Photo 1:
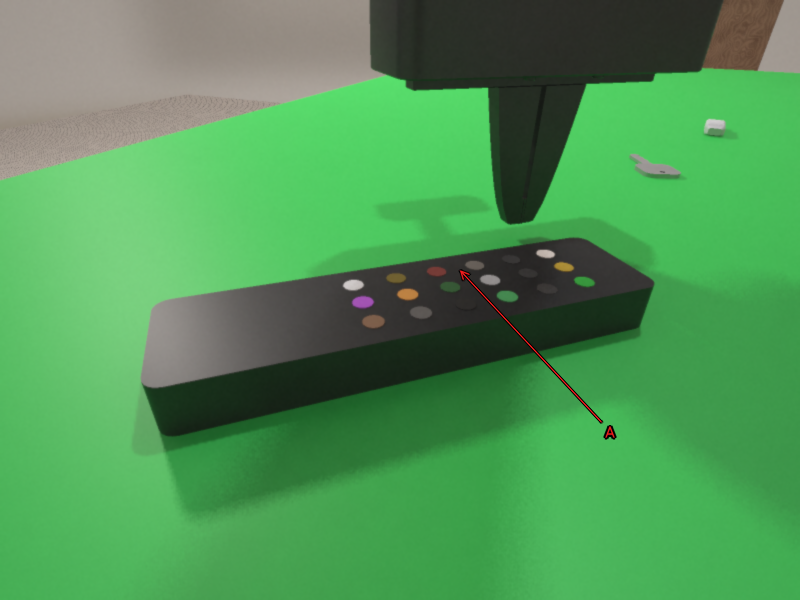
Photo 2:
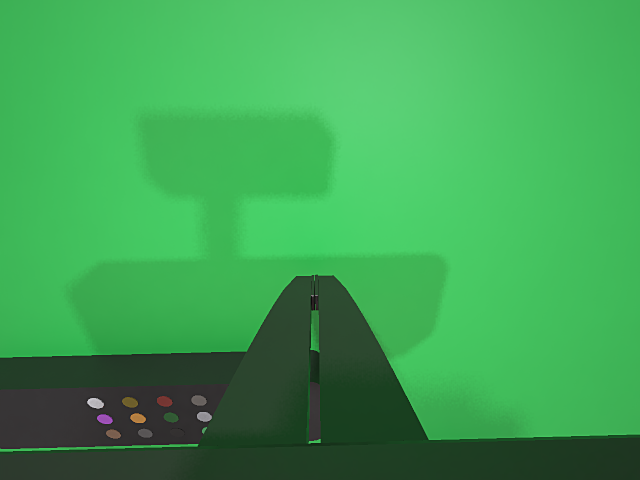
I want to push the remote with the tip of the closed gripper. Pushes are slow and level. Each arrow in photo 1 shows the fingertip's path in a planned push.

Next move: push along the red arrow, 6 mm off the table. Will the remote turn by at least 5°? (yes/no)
yes
